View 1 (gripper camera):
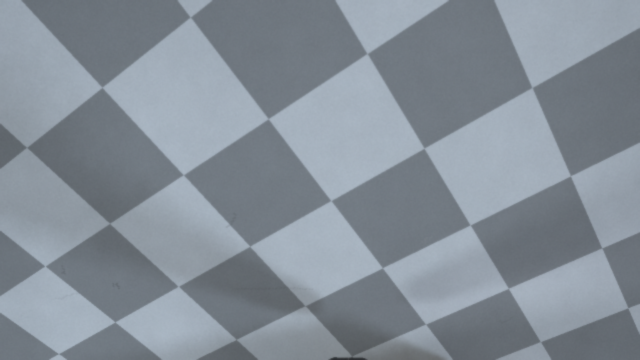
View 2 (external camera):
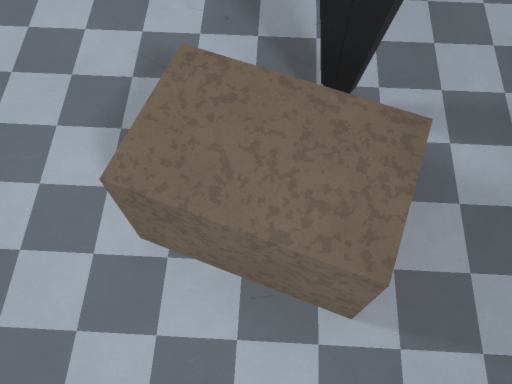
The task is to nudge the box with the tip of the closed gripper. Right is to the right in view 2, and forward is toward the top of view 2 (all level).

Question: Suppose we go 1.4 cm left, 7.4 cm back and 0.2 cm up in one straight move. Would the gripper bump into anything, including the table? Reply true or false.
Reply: true
